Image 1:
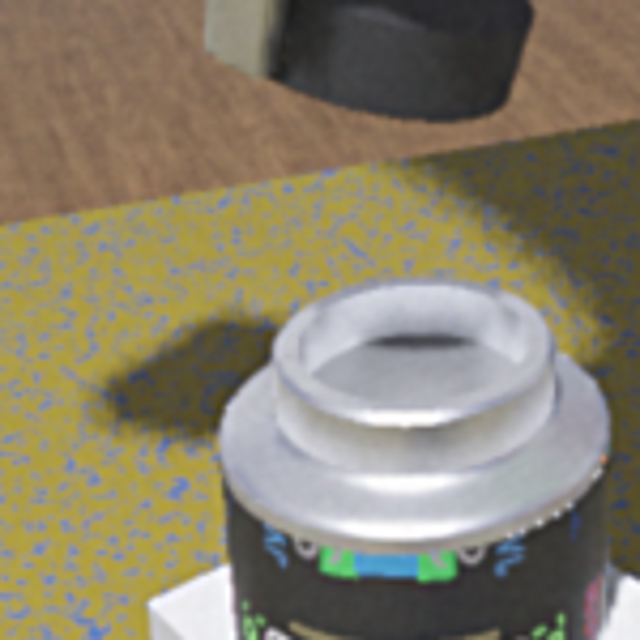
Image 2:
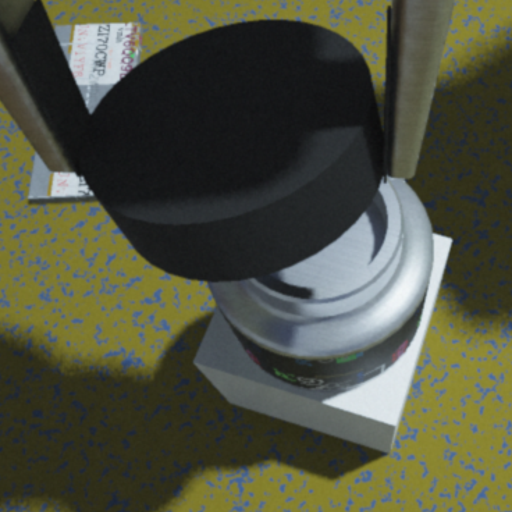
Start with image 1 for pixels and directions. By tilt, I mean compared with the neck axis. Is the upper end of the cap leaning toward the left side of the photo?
No
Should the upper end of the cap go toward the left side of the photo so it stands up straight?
Yes
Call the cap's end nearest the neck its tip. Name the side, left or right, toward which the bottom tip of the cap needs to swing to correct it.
right
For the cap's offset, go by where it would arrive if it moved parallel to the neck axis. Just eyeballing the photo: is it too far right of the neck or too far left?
It's too far left.
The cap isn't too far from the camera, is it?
Yes, it is.
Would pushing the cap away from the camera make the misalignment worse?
Yes
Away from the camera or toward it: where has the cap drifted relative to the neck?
Away from it
